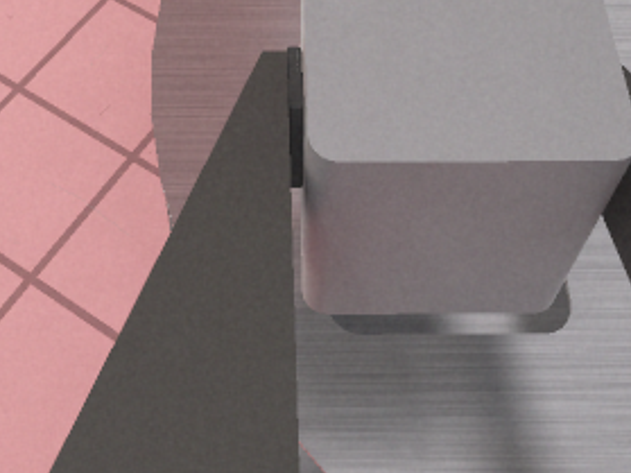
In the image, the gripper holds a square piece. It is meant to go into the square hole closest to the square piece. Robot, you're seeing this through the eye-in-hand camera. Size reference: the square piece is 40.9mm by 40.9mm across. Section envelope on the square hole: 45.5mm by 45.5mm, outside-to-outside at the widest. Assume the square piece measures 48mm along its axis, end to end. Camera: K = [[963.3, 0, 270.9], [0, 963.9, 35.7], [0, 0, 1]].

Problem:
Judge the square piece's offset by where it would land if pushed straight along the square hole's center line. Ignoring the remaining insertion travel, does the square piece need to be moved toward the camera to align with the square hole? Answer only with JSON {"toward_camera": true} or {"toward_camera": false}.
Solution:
{"toward_camera": false}
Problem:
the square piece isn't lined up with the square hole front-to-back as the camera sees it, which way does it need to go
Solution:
back, away from the camera
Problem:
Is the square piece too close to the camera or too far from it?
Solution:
Too close
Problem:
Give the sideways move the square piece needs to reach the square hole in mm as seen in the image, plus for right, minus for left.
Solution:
+4.7 mm
